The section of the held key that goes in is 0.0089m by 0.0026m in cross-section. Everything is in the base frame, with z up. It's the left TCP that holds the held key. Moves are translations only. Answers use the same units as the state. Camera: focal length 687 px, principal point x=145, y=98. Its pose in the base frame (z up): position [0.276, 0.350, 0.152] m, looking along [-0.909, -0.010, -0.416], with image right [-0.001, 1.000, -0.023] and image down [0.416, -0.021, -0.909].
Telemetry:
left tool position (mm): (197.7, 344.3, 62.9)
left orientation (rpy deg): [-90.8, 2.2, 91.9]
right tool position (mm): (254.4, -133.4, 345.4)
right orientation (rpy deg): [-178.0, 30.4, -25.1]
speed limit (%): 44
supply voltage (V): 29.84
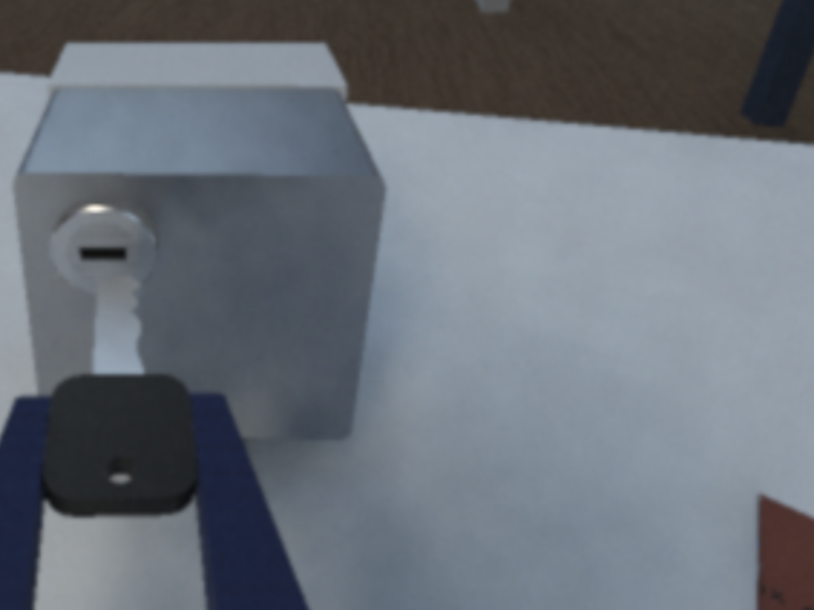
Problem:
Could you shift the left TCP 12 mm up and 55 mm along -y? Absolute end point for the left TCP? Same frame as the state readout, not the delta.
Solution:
(197.7, 289.3, 74.9)

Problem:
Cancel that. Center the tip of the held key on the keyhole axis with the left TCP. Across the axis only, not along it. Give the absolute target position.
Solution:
(197.5, 340.6, 66.2)
